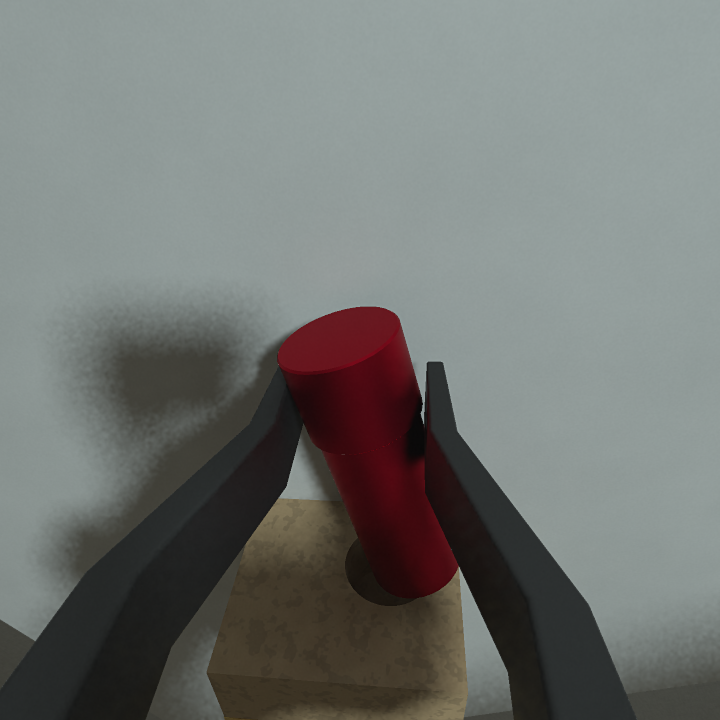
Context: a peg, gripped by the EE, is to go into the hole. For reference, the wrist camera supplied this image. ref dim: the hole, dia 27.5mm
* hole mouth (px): (389, 563)
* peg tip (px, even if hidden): (416, 561)
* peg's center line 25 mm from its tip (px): (395, 502)
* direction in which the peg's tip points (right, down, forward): [0.28, 0.83, 0.47]
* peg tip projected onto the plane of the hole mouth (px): (416, 569)
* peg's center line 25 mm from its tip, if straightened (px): (419, 506)
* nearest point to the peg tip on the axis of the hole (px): (389, 555)

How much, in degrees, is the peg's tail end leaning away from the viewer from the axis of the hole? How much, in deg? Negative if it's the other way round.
4

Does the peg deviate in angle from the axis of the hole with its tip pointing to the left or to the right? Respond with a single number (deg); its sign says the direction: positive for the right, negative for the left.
15

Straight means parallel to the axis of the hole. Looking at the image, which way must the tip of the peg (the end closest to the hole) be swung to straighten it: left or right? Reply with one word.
left

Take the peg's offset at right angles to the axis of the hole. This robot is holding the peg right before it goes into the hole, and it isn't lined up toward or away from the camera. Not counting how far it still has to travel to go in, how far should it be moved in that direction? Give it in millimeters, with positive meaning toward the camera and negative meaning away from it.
-1.5 mm

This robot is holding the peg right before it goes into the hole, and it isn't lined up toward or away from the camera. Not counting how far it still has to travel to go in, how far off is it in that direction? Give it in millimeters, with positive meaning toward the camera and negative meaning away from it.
+1.5 mm
